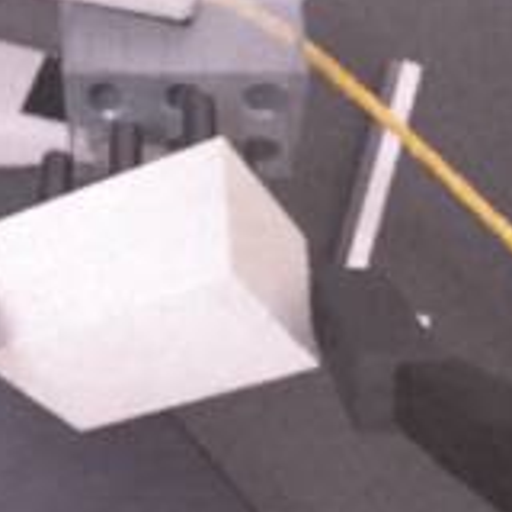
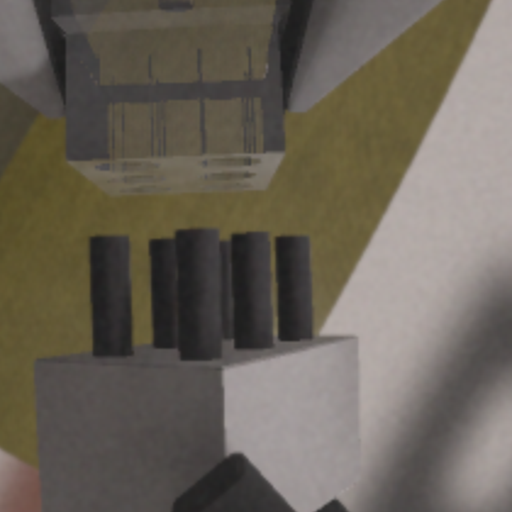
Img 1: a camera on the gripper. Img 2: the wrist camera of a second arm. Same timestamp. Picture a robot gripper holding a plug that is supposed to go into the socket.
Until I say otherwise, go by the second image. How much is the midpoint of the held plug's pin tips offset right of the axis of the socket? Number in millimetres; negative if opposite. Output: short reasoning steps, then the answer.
Leading end at [207, 236], socket at [182, 177]
Gap along the axis ≈ 8.2 mm
Pushed straight in, it lands at [204, 171]
Its miss has a component of 22.5 px right
Scale that way ≈ 7.76 px/mm
Offset = 22.5 / 7.76 = 2.9 mm
Final answer: 2.9

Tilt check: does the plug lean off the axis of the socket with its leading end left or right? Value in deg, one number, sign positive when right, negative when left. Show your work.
Leading end at [207, 236]
20 mm back along its center line: [212, 396]
If it were straight, that would be at [212, 396]
The difference has a component of 0.0 px right
At about 8.04 px/mm, that's 0.0 / 8.04 = 0.0 mm
Its tail end leans asin(0.0 / 20) = 0° that way
Final answer: 0

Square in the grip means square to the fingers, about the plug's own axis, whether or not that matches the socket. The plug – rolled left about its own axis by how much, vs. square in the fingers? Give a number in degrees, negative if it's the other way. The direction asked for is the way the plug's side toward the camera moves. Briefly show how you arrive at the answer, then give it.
Across its leading end, its midline runs from [156, 239] to [261, 232]
Square in the fingers, that would run from [146, 238] to [268, 233]
So it's rolled about 31° left
Final answer: 31

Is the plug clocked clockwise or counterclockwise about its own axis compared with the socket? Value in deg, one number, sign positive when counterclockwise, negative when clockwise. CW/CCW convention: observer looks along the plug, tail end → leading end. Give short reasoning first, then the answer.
Across its leading end, its midline runs from [156, 239] to [261, 232]
Matched to the socket, that would run from [146, 238] to [268, 233]
So it's rolled about 31° counterclockwise
Final answer: 31

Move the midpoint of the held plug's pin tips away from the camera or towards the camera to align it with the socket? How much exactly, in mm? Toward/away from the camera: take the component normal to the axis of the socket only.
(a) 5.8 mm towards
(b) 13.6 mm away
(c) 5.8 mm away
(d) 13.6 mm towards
c

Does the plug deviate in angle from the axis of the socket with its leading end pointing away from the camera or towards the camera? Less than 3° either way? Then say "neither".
neither

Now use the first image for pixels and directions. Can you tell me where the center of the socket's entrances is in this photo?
[183, 127]

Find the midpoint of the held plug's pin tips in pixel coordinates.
[147, 155]

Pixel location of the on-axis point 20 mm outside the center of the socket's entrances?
[186, 231]

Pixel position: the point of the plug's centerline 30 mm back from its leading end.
[146, 330]

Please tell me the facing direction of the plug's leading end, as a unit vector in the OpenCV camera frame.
[0.00, -0.79, 0.62]

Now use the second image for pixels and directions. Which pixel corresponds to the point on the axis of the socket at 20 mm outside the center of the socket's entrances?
[187, 329]

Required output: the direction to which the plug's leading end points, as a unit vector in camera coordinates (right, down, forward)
[-0.03, -1.00, 0.08]

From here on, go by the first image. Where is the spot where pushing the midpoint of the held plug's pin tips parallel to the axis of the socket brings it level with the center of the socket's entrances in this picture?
[147, 114]
